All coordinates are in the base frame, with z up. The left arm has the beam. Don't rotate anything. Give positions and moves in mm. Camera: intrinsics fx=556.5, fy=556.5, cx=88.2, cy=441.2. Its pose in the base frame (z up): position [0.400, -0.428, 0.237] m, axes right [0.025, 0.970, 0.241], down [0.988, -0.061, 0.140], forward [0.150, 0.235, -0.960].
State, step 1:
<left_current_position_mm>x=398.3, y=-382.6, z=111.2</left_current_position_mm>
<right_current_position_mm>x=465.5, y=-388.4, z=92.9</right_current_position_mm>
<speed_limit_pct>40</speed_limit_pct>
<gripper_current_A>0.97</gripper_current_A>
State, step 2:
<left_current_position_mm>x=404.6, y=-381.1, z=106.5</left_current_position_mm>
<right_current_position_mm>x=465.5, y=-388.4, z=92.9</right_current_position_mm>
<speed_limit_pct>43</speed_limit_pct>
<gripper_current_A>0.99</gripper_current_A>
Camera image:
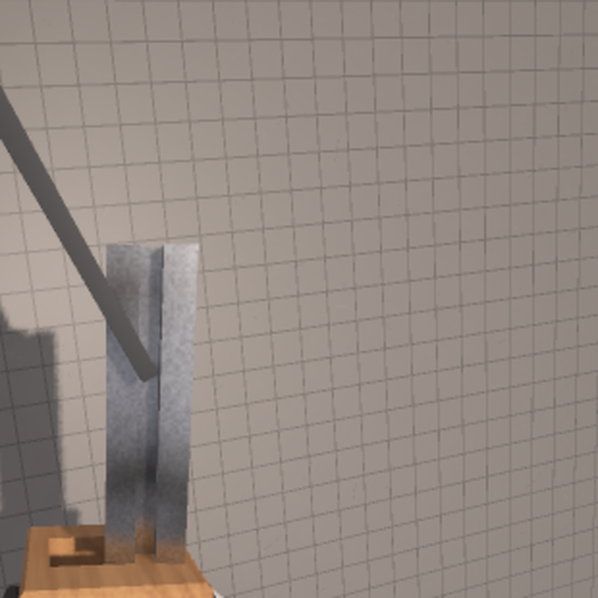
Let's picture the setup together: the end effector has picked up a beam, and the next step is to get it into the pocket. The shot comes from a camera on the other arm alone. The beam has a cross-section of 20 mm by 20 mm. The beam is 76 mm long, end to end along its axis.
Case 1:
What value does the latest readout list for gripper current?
0.99 A

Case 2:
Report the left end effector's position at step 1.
x=398.3, y=-382.6, z=111.2

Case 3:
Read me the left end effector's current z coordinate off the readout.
106.5
